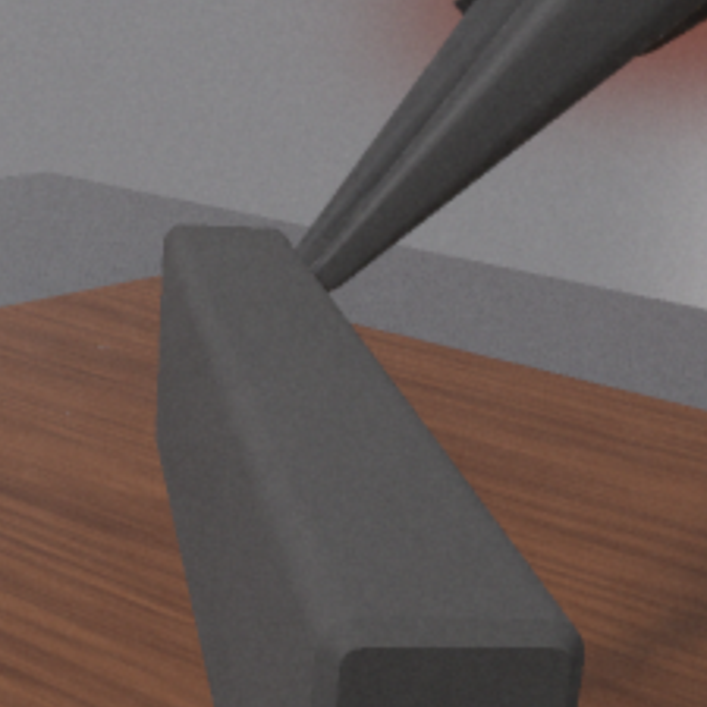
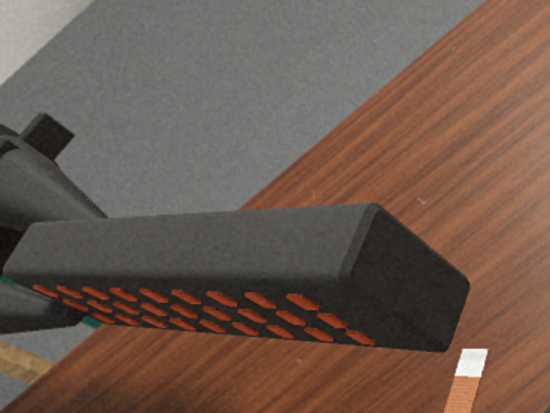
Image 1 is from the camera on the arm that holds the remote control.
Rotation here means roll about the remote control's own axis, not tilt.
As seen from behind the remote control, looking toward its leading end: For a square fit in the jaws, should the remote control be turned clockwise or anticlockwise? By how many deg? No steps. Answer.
Anticlockwise, 4.5°
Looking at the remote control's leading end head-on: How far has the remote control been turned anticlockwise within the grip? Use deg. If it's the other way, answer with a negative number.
4.5
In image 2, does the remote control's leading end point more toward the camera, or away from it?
Toward
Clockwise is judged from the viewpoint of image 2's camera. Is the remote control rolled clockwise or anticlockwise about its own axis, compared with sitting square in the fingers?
Anticlockwise
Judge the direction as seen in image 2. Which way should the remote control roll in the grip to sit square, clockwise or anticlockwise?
Clockwise
